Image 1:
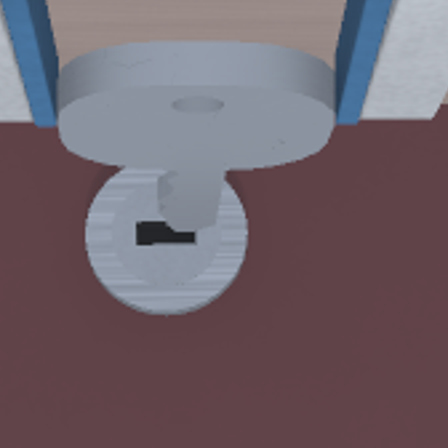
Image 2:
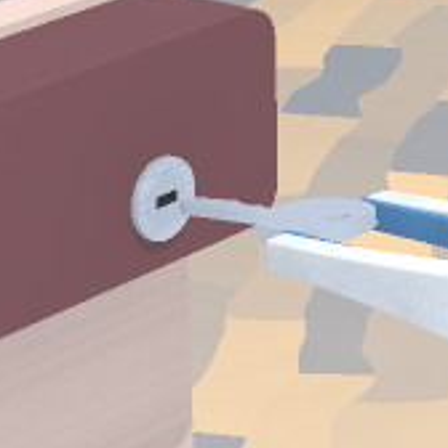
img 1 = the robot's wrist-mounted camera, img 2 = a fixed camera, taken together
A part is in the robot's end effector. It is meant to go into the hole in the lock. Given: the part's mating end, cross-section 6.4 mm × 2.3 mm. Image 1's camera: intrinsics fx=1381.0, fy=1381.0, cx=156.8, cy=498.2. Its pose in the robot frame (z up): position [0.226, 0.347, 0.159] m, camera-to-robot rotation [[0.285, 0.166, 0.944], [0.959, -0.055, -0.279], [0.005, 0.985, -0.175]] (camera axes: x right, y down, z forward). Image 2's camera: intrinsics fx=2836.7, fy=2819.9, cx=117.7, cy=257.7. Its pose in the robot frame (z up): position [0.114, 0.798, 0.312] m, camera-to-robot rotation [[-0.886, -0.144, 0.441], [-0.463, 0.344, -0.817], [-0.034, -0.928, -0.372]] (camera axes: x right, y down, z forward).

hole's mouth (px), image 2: [166, 199]
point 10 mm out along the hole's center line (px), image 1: [164, 198]
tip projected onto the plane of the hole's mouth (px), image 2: [159, 196]
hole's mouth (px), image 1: [166, 233]
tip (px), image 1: [184, 220]
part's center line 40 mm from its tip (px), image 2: [330, 223]
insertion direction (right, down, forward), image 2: [-0.74, -0.23, 0.64]

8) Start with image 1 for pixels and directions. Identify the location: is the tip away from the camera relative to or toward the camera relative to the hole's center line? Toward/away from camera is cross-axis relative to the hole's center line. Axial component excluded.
toward

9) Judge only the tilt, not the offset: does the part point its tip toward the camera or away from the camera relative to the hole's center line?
away

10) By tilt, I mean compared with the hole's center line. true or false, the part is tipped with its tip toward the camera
false
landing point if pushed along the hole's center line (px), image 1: [185, 243]

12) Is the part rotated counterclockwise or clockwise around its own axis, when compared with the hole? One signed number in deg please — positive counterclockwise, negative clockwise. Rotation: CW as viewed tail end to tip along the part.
-1
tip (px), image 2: [183, 203]
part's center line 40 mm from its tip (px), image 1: [196, 96]
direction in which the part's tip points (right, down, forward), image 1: [0.00, 0.04, 1.00]

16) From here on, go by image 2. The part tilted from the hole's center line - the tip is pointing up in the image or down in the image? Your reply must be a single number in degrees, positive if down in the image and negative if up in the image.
+6

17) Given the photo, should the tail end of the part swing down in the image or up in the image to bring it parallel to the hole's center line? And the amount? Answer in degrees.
down, 6 degrees

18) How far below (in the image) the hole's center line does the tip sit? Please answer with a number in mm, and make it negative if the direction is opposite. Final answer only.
-0.1
